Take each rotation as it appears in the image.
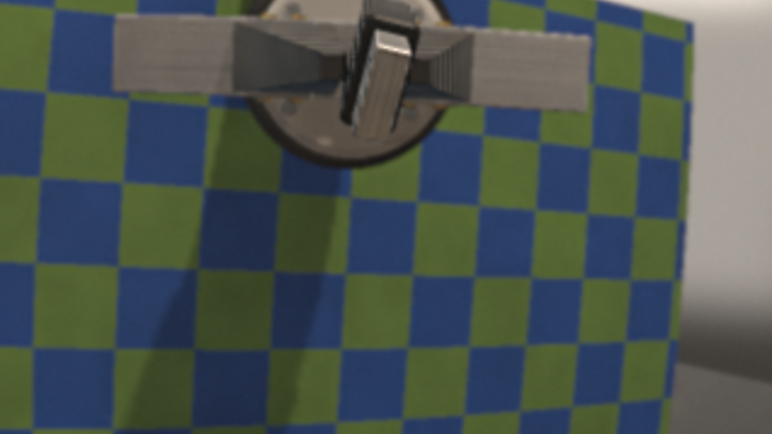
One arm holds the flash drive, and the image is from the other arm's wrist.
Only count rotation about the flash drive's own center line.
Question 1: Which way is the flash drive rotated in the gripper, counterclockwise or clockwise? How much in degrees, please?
Clockwise, 11°
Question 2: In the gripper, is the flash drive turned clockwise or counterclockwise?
Clockwise
